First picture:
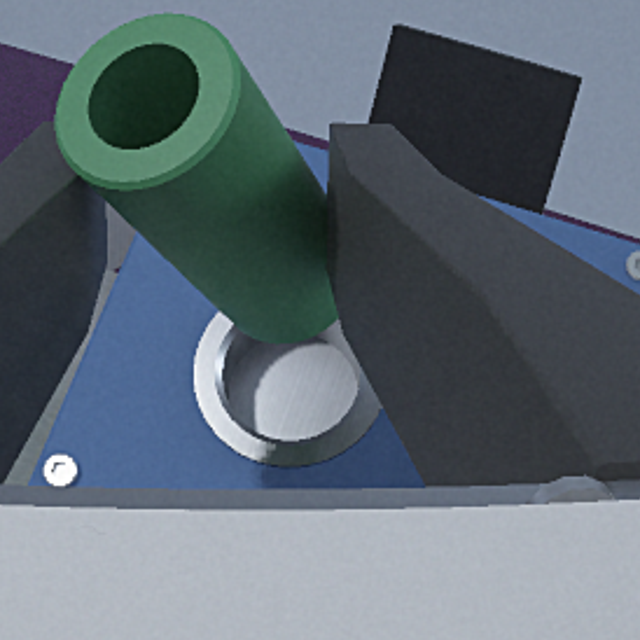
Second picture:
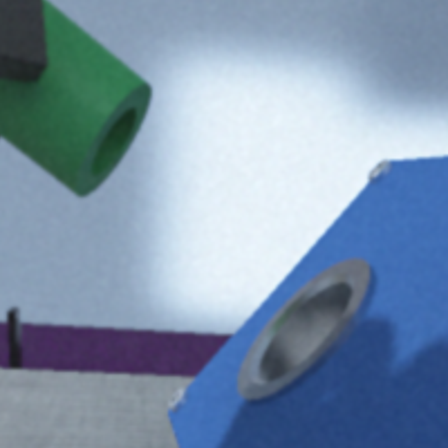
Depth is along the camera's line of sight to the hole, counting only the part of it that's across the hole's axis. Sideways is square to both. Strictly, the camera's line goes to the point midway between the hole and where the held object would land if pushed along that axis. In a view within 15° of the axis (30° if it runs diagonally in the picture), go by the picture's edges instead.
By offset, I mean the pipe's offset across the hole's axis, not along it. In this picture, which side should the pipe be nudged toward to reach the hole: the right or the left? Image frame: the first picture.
It should be nudged toward the left.
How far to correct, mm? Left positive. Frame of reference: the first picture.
1.1 mm
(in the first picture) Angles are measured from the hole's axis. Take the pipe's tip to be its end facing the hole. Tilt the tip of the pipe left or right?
Left
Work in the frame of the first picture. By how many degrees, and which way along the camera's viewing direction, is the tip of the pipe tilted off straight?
2° toward the camera
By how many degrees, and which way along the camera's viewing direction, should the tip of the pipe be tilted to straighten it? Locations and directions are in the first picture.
2° away from the camera
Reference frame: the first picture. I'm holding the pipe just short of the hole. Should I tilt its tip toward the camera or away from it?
Away from the camera.
